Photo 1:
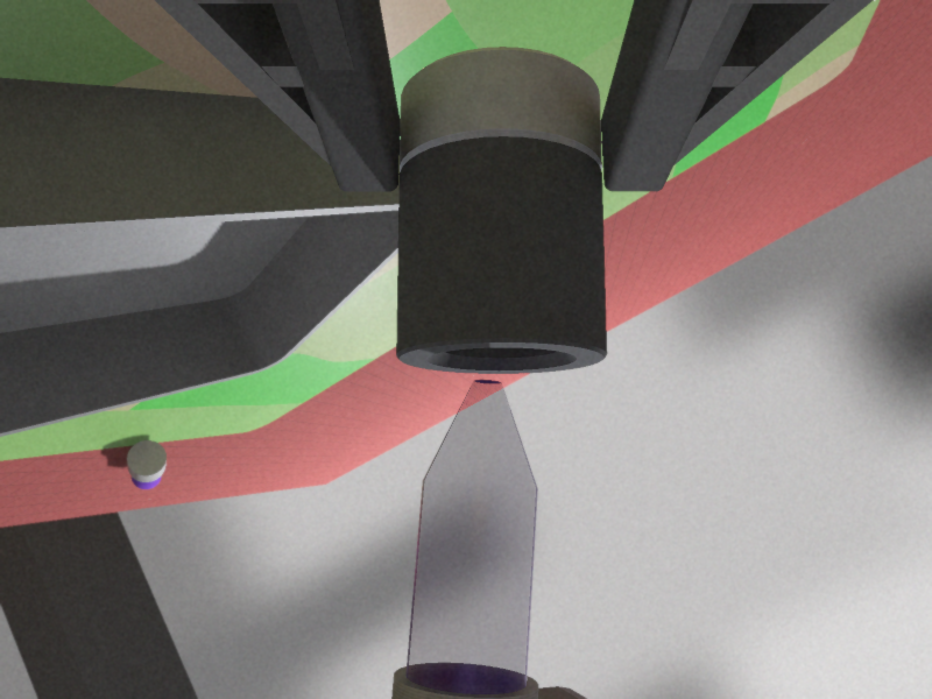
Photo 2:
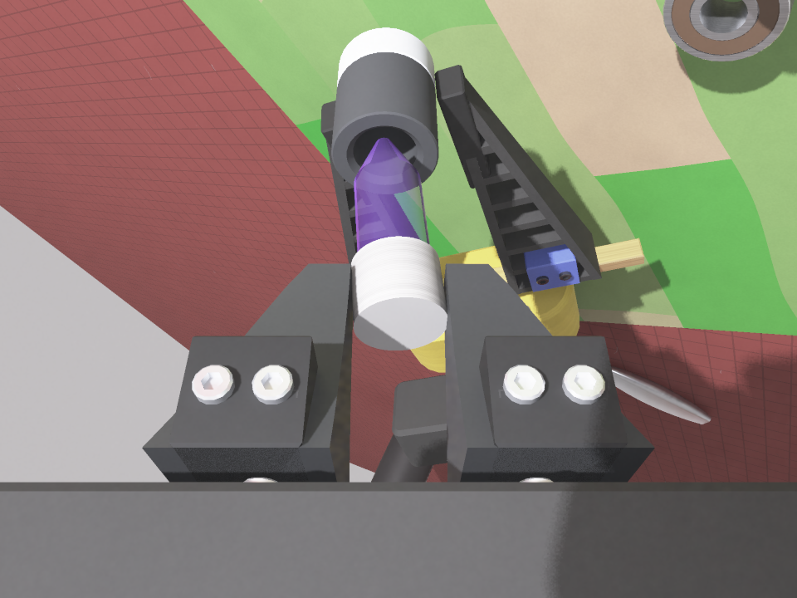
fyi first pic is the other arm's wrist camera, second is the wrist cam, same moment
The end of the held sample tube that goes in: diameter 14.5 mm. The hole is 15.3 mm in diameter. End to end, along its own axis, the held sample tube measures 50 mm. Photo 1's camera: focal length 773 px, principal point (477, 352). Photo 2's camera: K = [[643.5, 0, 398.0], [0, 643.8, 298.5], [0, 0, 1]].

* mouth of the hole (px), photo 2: (385, 156)
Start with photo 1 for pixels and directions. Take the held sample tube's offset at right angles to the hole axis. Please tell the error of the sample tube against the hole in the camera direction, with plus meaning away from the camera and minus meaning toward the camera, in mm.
+5.3 mm
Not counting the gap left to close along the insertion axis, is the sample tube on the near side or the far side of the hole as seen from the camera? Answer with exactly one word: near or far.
far
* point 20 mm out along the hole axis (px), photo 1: (502, 528)
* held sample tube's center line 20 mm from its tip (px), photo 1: (476, 542)
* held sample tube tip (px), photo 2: (383, 143)
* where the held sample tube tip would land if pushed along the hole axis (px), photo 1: (487, 366)
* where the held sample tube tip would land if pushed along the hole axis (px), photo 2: (383, 138)
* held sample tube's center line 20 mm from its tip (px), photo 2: (389, 207)
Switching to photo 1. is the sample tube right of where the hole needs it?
no
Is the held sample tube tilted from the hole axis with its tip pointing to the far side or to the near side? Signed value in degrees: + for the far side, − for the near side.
+1.4
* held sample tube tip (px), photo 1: (487, 381)
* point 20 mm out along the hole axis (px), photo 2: (384, 219)
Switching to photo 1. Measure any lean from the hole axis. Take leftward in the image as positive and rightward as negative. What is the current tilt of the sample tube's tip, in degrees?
-4.2°
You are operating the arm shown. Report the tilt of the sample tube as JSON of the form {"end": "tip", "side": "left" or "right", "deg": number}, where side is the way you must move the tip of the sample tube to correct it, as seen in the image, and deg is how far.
{"end": "tip", "side": "left", "deg": 4.2}
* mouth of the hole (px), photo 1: (501, 360)
